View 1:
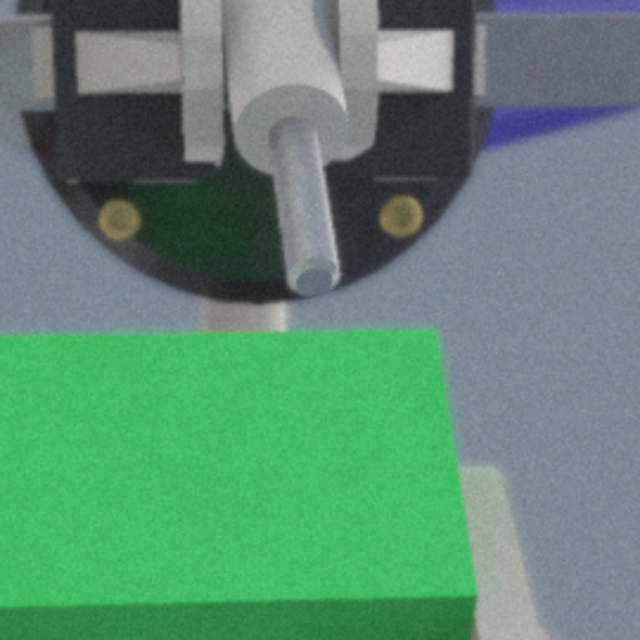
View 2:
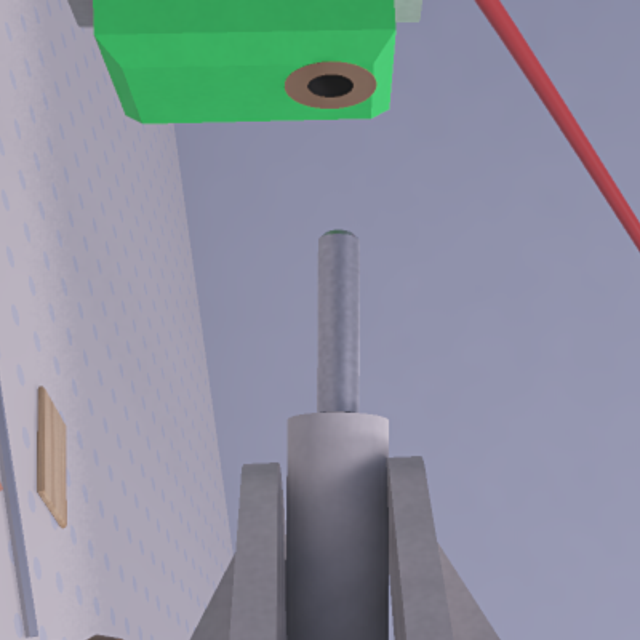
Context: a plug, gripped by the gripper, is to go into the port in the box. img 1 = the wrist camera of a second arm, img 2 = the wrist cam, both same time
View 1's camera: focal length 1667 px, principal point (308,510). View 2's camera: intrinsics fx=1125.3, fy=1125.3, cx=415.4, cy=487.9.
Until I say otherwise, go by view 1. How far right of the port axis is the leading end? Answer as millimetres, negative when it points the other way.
0

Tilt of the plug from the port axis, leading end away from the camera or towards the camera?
Away

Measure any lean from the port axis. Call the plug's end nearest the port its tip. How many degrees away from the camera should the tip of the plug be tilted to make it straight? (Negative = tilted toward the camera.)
-4°

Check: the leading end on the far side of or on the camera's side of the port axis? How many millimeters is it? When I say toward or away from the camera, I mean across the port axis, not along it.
Far side, 3 mm

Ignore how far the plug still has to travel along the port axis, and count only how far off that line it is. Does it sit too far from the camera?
Yes.

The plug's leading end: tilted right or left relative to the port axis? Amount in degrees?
Right, 3 deg

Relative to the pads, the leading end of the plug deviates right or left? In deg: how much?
Right, 3 deg
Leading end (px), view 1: (314,282)
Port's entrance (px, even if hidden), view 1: (328,410)
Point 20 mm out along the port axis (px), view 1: (312,226)
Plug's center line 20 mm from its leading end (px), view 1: (289,116)
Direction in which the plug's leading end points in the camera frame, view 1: [0.10, 0.78, -0.62]
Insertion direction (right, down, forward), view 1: [0.05, 0.74, -0.67]
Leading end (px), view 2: (339,234)
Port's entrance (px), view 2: (330,85)
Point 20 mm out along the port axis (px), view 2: (340,276)
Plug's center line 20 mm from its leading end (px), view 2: (338,441)
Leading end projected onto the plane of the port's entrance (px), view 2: (330,71)
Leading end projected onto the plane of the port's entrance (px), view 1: (327,440)

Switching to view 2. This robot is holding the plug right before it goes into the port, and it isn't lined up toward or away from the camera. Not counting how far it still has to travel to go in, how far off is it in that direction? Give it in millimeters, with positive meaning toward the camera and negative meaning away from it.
+3 mm

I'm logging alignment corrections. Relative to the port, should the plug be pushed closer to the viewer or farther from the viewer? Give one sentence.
It should be pushed farther from the viewer.
